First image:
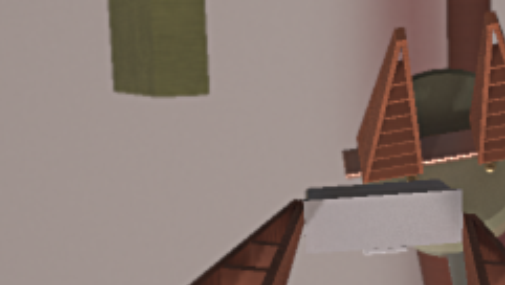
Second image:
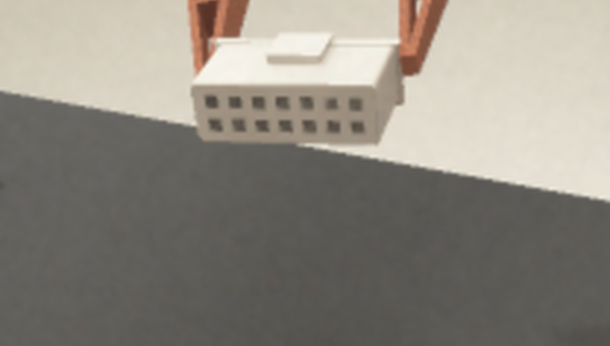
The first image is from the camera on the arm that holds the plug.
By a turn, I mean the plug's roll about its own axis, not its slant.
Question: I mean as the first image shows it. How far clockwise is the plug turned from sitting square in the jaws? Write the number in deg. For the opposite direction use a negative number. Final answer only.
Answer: -8
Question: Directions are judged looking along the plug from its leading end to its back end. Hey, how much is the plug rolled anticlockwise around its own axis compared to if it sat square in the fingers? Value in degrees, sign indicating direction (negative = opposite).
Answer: -8
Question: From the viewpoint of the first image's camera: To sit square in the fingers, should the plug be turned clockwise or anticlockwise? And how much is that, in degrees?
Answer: 8 degrees clockwise
